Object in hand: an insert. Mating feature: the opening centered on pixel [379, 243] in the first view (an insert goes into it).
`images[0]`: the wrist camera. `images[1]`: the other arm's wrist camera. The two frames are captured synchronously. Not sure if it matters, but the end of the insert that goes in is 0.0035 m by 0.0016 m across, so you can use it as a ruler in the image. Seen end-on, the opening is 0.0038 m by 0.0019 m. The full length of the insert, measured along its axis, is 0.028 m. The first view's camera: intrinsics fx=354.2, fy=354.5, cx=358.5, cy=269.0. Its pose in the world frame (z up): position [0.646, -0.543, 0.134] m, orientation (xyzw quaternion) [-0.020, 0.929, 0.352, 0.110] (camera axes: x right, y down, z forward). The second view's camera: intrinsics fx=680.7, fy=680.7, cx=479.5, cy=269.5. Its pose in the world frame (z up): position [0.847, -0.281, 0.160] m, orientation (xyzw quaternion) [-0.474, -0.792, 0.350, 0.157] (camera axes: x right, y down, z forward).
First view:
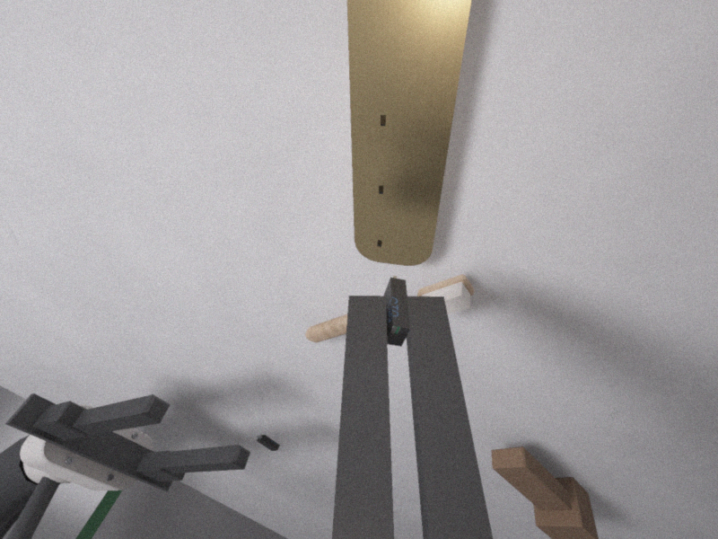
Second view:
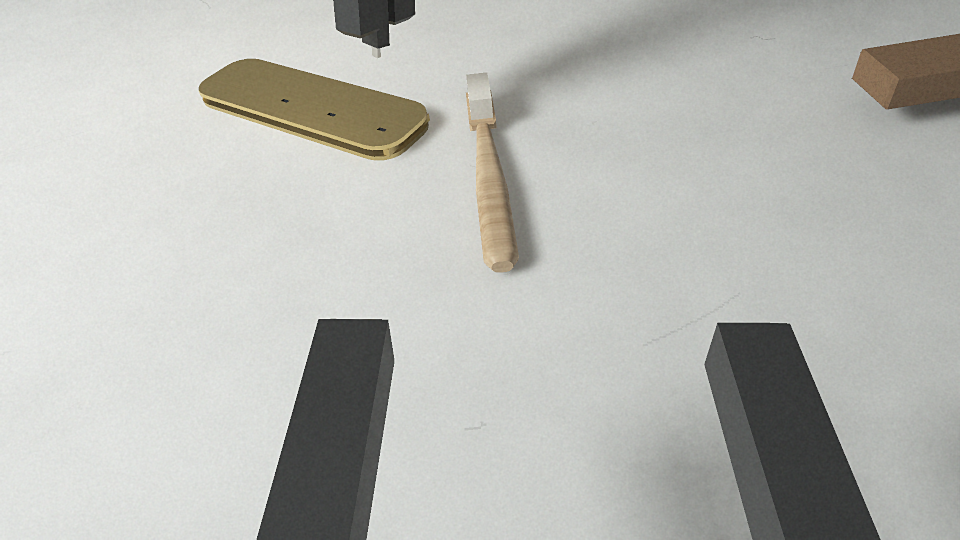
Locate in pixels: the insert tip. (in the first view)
x=393, y=278
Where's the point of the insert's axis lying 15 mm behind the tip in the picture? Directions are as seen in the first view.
x=395, y=307
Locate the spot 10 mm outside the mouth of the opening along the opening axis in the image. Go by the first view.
x=375, y=257
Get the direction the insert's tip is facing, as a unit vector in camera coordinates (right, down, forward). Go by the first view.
[0.03, -0.67, 0.74]
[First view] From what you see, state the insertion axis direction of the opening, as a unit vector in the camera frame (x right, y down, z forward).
[0.22, -0.65, 0.73]
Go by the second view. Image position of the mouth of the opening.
x=381, y=129
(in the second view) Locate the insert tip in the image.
x=376, y=56
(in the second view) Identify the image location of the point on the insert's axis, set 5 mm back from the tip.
x=375, y=44
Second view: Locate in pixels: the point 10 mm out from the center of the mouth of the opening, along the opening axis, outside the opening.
x=377, y=108
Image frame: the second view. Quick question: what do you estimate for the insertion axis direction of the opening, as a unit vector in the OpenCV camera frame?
[0.08, 0.70, 0.71]
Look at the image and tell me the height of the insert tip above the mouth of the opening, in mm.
26.2 mm
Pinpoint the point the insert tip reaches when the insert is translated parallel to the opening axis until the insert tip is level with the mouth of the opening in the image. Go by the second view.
x=388, y=114
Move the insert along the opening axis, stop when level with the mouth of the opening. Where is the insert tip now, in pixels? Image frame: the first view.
x=402, y=238
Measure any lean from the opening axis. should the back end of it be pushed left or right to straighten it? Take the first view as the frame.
left
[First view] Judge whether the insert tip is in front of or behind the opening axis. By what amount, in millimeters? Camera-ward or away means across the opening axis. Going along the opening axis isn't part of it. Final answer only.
in front, 5.8 mm
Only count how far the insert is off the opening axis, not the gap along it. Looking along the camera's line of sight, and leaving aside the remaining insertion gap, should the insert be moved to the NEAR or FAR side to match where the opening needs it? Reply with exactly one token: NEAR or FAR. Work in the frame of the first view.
FAR
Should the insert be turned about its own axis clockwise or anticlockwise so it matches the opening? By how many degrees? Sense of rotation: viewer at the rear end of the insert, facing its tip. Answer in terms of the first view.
Can't tell exactly from this view: somewhere between 8 degrees anticlockwise and 45 degrees anticlockwise. I'd look again from closer, or from another side.
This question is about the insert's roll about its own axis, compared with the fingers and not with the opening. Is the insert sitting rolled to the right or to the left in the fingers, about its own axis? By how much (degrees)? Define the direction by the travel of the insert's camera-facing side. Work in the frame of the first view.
Can't tell exactly from this view: somewhere between 2 degrees left and 35 degrees right. A closer look or another angle would help.
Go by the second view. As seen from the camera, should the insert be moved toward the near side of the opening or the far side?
near
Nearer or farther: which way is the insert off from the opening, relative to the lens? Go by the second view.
Farther
